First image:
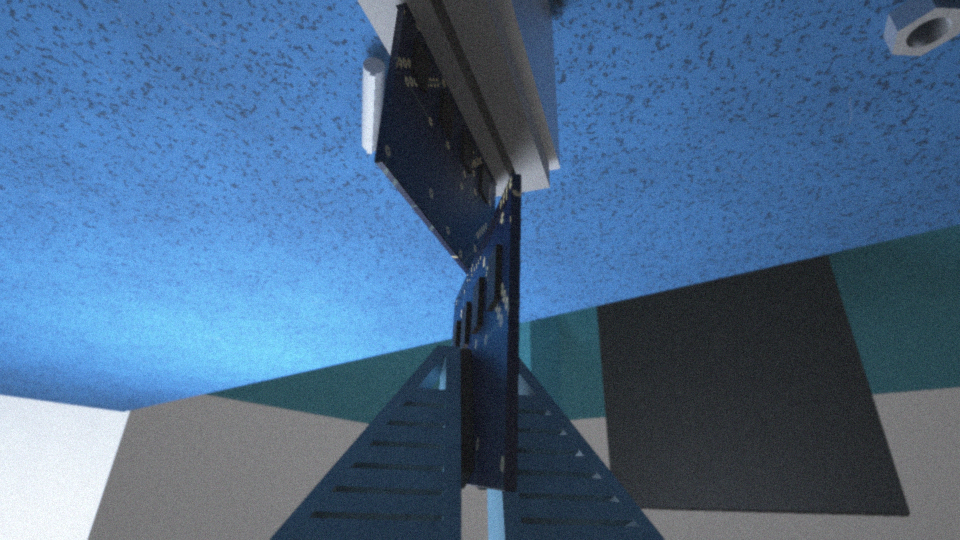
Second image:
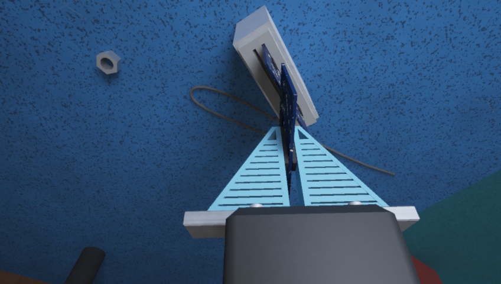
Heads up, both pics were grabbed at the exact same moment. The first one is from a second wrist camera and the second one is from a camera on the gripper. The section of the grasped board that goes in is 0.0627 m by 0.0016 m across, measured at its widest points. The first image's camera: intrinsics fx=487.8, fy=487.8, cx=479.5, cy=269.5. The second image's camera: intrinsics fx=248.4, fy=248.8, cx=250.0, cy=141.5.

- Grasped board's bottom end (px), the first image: (479, 255)
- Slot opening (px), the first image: (483, 108)
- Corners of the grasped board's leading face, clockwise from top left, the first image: (509, 176), (519, 177), (461, 300), (455, 300)
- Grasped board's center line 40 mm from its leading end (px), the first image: (468, 456)
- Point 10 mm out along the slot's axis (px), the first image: (482, 140)
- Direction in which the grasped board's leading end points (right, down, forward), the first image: [0.05, -0.92, 0.39]
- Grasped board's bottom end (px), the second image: (280, 113)
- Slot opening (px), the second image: (275, 86)
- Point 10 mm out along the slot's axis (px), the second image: (276, 92)
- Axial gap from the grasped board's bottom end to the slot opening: 0.041 m
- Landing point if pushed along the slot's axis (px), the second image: (275, 86)
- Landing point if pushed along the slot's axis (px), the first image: (483, 108)
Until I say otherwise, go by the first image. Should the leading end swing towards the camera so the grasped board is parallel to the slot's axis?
No
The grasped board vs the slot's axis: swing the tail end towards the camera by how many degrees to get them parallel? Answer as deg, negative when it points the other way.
3
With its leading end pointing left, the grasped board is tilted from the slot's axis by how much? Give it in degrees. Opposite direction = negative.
-1
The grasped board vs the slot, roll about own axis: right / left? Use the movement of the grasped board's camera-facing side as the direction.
Right
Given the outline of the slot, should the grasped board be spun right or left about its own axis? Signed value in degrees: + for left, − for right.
29
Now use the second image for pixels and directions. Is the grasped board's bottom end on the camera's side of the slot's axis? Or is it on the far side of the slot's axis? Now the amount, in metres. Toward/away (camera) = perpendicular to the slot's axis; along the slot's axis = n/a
0.000 m
